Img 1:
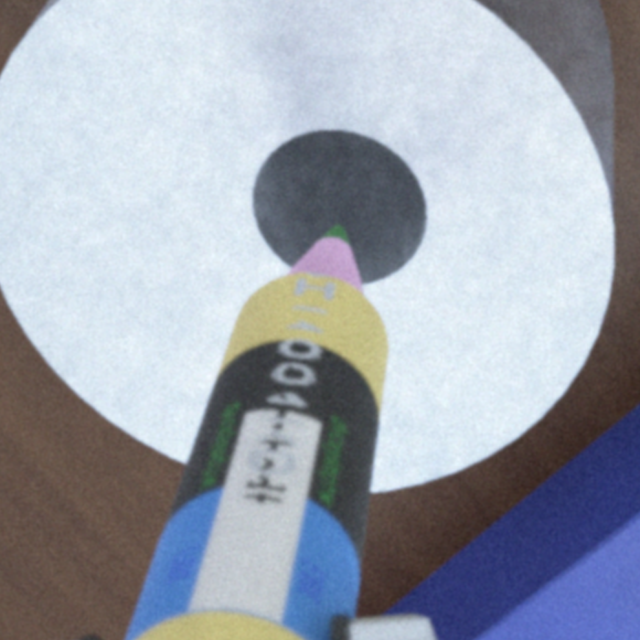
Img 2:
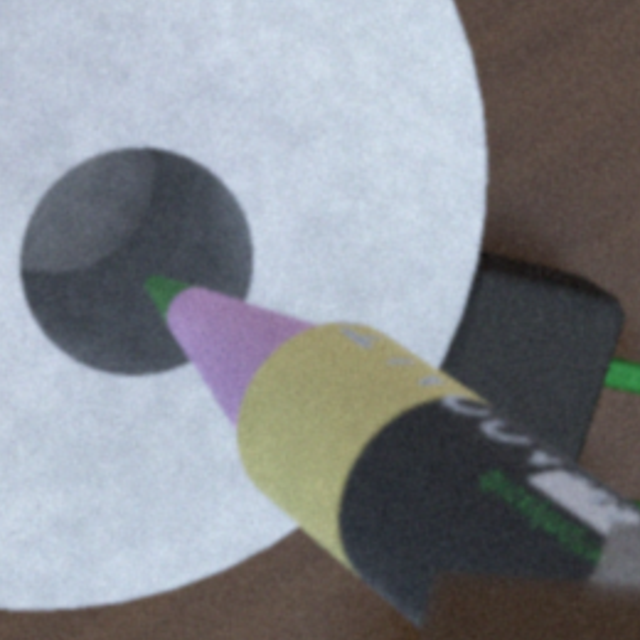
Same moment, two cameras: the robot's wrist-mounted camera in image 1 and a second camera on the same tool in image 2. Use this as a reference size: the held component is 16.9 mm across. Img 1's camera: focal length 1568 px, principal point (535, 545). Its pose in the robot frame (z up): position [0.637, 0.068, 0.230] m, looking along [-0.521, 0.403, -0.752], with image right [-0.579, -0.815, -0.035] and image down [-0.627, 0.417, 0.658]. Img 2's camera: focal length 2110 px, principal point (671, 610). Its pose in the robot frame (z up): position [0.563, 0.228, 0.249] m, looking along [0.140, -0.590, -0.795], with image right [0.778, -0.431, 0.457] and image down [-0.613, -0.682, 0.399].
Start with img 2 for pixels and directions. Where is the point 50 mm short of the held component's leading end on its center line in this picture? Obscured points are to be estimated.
(421, 488)

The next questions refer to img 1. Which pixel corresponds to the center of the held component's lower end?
(338, 231)

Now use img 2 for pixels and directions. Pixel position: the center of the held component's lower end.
(153, 283)

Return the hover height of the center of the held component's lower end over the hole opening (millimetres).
5.3 mm

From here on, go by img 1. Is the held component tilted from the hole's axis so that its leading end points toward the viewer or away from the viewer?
Away

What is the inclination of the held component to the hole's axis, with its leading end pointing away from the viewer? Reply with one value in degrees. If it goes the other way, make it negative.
10

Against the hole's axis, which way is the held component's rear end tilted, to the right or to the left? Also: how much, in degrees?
0°

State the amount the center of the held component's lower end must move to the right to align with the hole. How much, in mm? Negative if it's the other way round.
-0.4

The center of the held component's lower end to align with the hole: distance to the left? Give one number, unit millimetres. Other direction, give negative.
0.4

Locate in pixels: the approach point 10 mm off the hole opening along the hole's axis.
(329, 250)

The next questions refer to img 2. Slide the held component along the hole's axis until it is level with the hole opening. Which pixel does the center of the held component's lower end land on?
(139, 268)

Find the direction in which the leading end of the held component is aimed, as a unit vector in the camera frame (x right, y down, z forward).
[-0.59, -0.43, 0.68]

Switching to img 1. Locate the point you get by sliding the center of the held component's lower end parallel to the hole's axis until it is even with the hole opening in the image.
(343, 211)

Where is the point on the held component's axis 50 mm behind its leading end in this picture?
(296, 409)

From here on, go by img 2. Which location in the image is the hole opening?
(139, 264)

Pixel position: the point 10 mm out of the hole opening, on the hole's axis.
(167, 292)

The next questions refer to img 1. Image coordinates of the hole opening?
(339, 210)
